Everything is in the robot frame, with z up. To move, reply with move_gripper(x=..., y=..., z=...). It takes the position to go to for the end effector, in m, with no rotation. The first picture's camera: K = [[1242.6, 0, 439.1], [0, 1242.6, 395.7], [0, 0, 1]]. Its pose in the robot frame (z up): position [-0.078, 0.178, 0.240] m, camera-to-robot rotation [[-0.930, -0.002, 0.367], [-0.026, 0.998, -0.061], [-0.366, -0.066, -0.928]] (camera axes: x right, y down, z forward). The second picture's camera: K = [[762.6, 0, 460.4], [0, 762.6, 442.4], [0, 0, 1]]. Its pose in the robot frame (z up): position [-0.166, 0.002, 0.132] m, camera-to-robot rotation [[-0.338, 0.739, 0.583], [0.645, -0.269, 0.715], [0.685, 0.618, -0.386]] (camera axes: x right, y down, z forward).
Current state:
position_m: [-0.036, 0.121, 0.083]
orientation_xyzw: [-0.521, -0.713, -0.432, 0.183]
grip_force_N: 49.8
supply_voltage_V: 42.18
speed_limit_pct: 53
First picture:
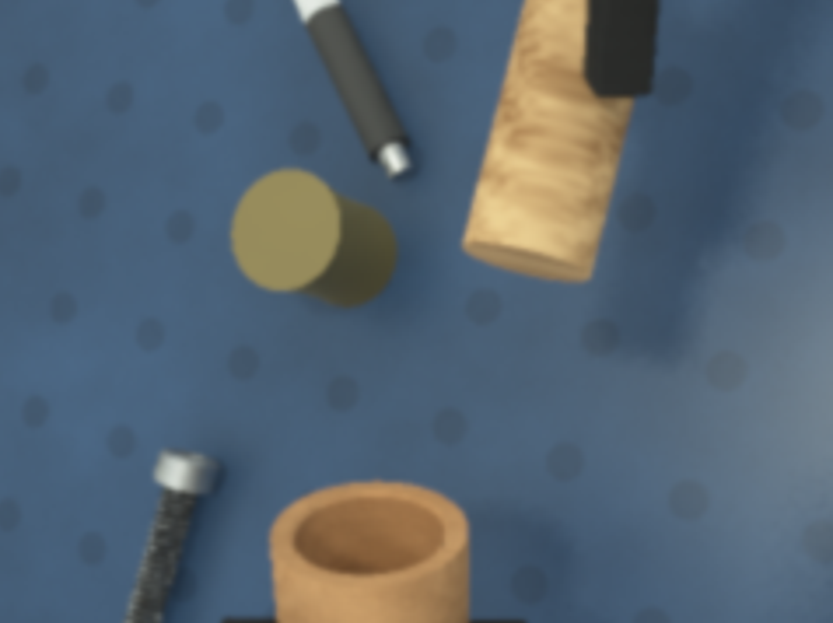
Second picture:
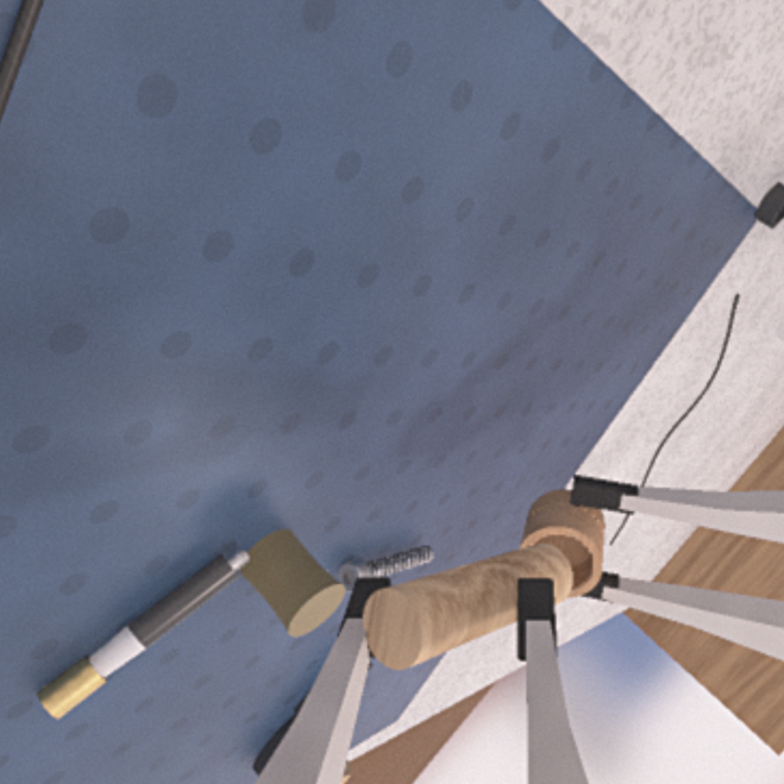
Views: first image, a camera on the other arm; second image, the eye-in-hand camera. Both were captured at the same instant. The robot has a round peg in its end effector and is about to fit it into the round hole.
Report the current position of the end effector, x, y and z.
[-0.036, 0.121, 0.083]

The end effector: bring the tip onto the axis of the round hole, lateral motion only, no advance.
move_gripper(x=-0.017, y=0.123, z=0.093)
